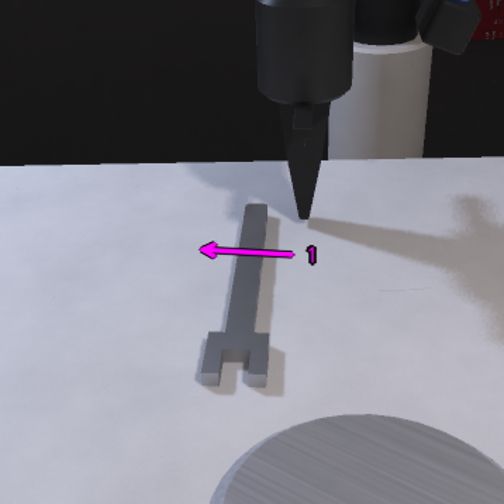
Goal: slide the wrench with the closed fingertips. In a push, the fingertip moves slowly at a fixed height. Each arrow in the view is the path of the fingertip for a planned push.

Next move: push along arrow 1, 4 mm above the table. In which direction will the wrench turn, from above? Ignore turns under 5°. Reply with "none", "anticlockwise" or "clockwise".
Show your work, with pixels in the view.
The push goes from [291, 254] to [202, 249].
In the view, it goes mostly left.
The center of mass is at [245, 289].
The push's line passes above the center of mass.
Pushing left, above the center of mass, turns it counterclockwise.
Answer: anticlockwise
